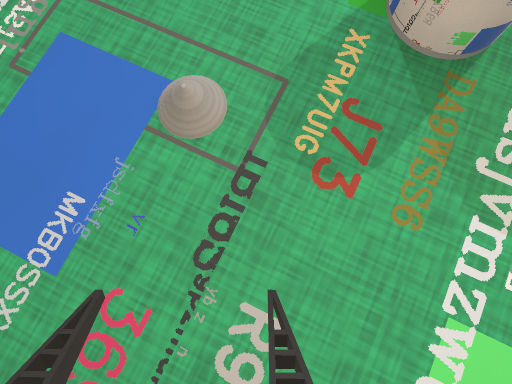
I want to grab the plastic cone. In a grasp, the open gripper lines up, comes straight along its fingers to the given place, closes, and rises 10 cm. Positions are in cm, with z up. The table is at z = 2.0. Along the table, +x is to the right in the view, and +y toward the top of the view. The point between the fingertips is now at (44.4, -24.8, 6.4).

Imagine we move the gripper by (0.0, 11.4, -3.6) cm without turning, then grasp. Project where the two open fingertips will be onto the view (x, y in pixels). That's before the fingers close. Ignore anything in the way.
(151, 89) and (264, 88)

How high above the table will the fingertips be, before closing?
0.8 cm

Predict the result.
It slips out of the fingers as they lift.
